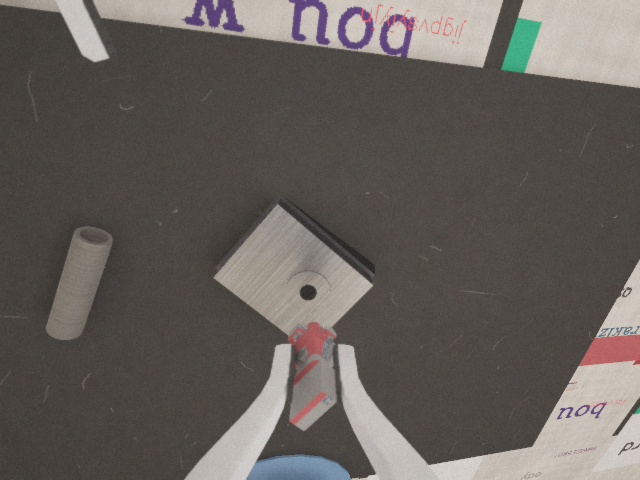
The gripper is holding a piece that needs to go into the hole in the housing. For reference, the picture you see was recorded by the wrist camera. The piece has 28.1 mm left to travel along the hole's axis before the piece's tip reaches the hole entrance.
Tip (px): (313, 330)
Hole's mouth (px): (308, 292)
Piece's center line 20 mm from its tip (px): (313, 364)
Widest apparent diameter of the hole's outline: 17 px
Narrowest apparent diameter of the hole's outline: 16 px
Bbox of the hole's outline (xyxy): [299, 284, 316, 300]
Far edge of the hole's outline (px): (307, 300)
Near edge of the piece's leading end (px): (314, 321)
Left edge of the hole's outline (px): (299, 292)
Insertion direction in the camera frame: [-0.01, -0.29, 0.96]
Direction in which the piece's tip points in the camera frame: [-0.01, -0.33, 0.94]
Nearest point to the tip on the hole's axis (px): (306, 325)
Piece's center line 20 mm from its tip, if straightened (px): (313, 362)
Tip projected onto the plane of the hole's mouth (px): (314, 296)
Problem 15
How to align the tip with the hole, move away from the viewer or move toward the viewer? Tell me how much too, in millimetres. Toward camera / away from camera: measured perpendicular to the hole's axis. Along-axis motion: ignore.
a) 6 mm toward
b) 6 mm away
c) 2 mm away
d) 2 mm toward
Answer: d
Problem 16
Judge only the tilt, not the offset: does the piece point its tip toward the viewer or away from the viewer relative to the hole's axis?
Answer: Toward
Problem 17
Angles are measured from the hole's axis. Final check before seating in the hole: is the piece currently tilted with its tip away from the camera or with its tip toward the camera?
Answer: It is tilted with its tip 2° toward the camera.
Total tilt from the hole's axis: 2°
